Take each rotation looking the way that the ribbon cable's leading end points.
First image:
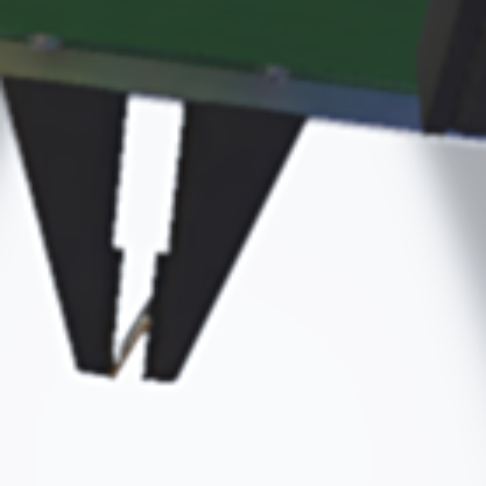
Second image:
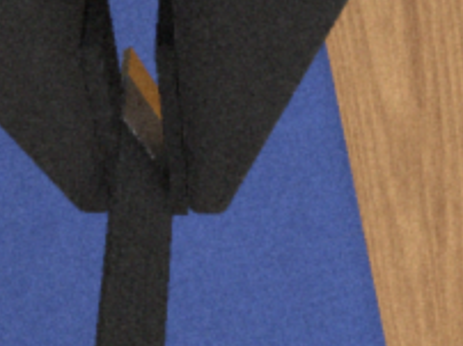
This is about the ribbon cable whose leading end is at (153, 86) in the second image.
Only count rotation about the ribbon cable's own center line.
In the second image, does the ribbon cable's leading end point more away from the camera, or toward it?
Away
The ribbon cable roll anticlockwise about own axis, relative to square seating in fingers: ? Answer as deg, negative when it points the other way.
25
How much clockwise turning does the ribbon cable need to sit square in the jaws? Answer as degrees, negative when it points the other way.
25
